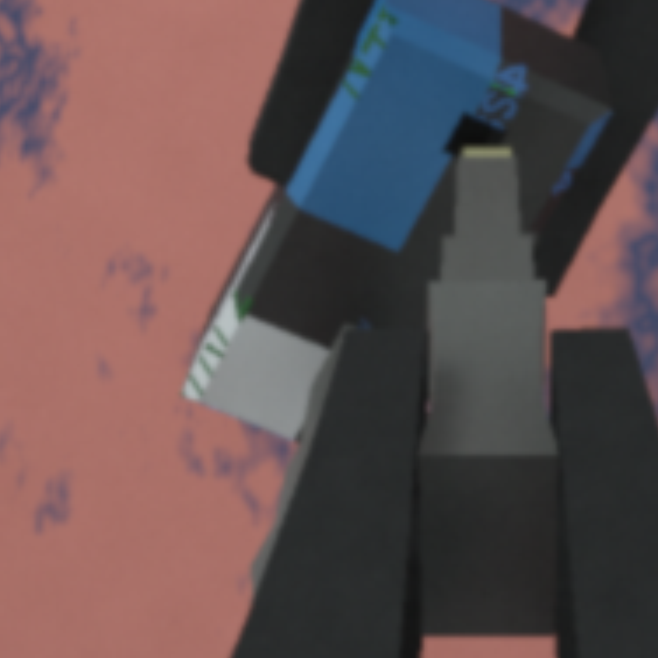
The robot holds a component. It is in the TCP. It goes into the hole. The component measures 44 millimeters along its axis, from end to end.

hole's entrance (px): [474, 141]
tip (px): [487, 167]
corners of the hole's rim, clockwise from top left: [463, 111], [508, 131], [485, 171], [441, 151]
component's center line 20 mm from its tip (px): [487, 297]
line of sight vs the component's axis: 31°
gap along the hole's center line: 7.1 mm
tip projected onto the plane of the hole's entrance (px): [486, 130]
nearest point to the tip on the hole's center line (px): [474, 178]
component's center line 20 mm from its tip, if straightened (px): [487, 297]
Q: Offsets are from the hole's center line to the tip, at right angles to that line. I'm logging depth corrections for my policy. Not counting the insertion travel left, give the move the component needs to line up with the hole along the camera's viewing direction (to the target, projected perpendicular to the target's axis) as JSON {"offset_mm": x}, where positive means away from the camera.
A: {"offset_mm": 1.3}
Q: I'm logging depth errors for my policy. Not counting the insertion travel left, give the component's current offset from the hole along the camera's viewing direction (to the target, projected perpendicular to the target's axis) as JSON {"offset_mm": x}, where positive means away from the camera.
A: {"offset_mm": -1.3}
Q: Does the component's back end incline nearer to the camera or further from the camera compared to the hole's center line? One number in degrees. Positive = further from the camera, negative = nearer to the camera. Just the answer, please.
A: 0
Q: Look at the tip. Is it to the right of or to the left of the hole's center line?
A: right
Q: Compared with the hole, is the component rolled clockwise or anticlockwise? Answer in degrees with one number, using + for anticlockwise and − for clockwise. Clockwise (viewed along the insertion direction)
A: 27
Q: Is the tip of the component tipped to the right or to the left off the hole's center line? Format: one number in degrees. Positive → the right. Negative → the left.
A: 0
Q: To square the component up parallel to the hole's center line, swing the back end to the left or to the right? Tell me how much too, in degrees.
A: 0°
